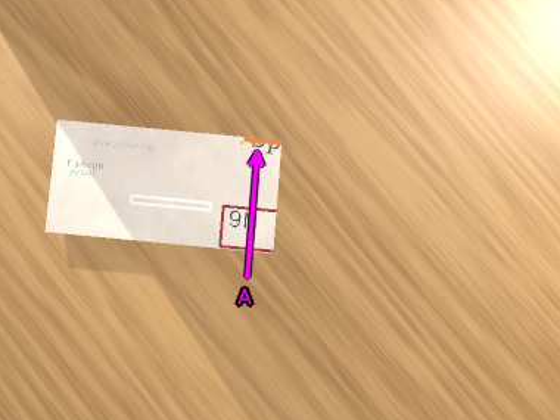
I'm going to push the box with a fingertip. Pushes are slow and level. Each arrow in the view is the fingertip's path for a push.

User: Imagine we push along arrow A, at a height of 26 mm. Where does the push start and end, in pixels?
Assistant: From [247, 276] to [257, 152]

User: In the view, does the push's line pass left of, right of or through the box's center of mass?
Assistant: Right of it

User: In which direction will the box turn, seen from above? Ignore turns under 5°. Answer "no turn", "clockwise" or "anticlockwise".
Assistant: anticlockwise
